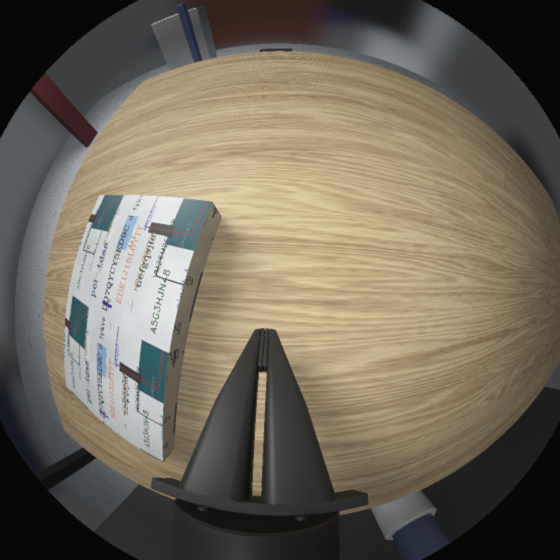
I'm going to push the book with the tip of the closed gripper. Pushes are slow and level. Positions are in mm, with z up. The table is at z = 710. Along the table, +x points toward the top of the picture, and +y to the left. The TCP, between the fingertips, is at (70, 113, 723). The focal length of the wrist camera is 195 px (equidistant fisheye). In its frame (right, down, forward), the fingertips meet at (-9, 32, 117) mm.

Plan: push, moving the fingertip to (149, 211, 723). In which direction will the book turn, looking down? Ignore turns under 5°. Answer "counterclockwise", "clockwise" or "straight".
counterclockwise

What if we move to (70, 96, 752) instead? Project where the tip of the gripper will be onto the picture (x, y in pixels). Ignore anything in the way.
(298, 339)

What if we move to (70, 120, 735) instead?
(251, 334)

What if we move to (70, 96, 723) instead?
(293, 332)

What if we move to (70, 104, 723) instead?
(279, 332)
